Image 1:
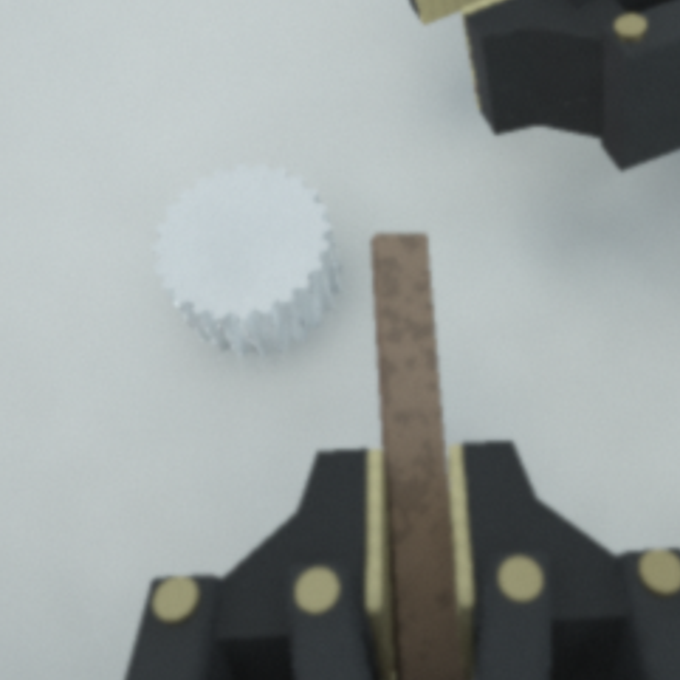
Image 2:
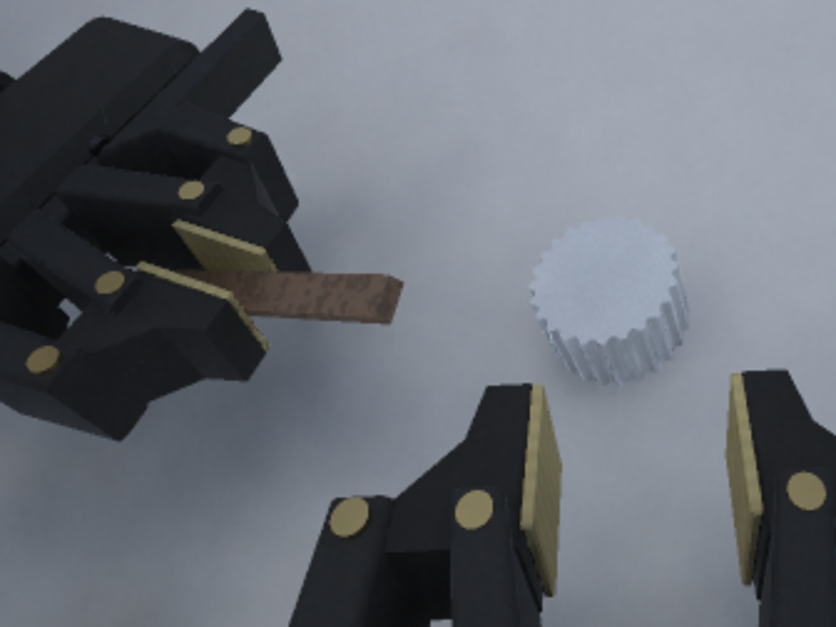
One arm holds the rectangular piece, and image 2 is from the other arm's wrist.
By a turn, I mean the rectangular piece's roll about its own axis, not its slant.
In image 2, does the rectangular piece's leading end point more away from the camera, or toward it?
toward
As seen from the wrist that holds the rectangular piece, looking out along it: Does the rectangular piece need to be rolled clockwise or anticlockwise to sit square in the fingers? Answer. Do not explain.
anticlockwise
